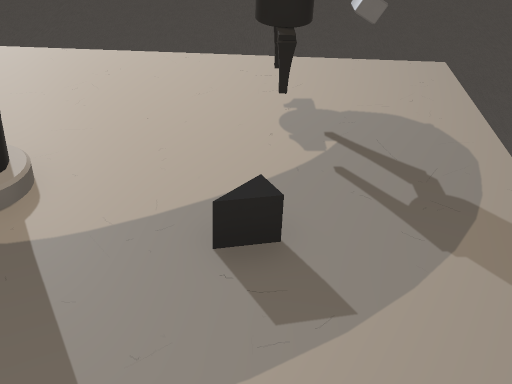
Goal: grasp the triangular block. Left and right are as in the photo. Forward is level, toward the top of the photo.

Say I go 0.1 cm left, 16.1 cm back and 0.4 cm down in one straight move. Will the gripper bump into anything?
No
